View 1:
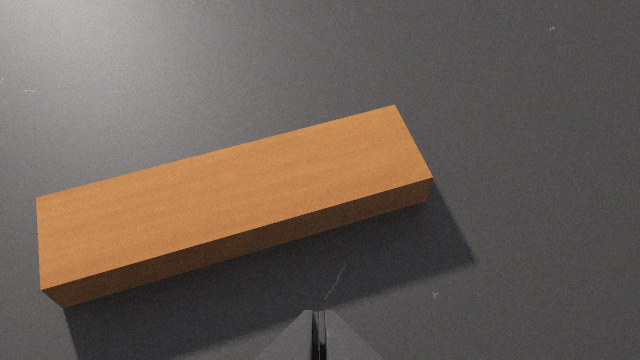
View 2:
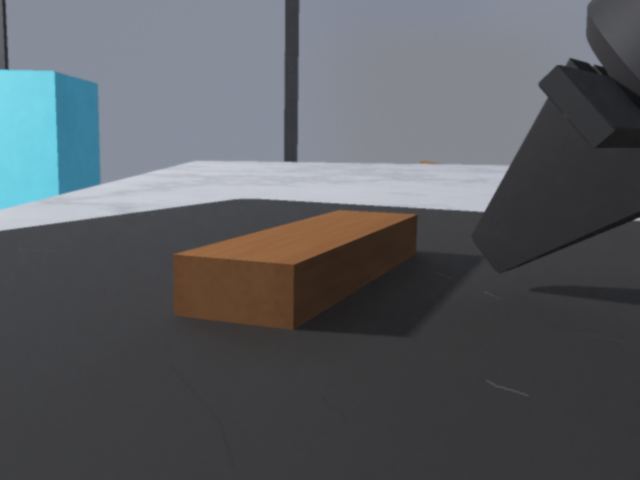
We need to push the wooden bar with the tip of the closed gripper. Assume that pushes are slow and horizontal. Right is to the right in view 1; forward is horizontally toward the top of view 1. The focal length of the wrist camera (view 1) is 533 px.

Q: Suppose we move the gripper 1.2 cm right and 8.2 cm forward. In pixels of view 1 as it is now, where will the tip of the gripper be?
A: (353, 110)

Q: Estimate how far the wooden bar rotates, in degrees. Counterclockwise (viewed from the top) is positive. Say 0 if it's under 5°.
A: 31
